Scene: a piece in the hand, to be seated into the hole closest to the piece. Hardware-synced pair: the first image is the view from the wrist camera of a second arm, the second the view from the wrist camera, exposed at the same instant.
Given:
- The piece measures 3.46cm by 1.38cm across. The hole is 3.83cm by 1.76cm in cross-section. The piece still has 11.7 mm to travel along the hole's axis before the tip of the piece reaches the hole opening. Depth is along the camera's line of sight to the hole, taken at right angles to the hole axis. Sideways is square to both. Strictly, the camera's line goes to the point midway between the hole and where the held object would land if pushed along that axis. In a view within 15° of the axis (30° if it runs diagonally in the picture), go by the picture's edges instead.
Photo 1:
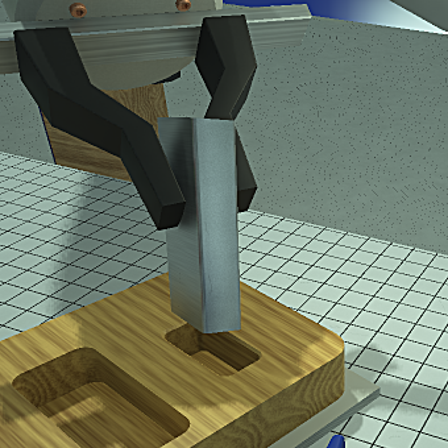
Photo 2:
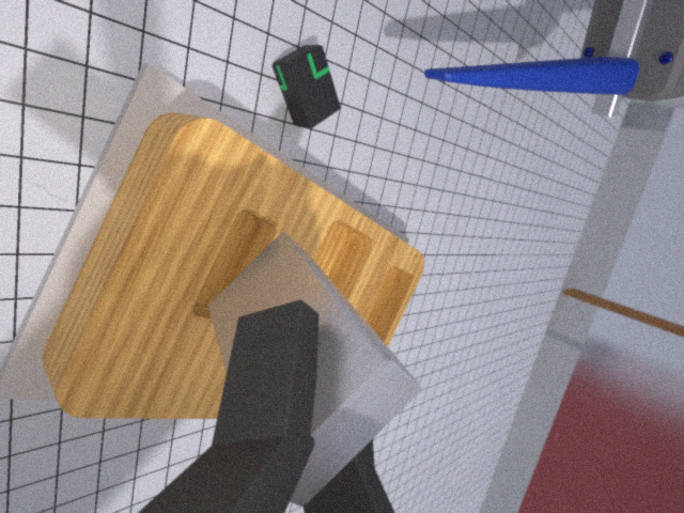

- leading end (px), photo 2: [259, 281]
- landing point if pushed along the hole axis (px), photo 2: [241, 269]
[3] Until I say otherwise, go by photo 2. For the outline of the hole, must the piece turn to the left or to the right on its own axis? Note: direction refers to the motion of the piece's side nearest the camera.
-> left
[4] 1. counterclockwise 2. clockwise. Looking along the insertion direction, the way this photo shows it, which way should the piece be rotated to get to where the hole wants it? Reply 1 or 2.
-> 1
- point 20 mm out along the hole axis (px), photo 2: [271, 291]
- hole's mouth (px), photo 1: [210, 344]
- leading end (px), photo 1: [205, 319]
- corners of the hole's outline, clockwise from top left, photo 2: [242, 209], [280, 227], [235, 324], [192, 315]
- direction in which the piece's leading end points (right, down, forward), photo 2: [-0.40, -0.41, 0.82]
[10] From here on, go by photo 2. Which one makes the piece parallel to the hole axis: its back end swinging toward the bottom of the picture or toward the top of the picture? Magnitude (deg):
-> 14° up
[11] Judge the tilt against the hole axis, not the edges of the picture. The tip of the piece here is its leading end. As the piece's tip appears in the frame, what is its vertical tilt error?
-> Tip tilted up
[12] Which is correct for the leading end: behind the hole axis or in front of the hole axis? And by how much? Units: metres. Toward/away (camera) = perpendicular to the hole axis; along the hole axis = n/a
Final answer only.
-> 0.001 m behind
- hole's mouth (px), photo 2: [238, 269]
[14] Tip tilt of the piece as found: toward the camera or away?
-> As found, the tip is tilted 12° away from the camera.
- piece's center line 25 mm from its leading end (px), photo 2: [281, 321]
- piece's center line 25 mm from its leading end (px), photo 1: [201, 249]
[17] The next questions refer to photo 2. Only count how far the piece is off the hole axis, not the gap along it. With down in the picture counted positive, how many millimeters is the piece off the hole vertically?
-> -1 mm
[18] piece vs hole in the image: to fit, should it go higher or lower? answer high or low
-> low
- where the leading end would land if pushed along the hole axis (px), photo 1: [209, 346]
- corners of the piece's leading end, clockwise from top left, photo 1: [170, 310], [205, 307], [242, 329], [204, 333]
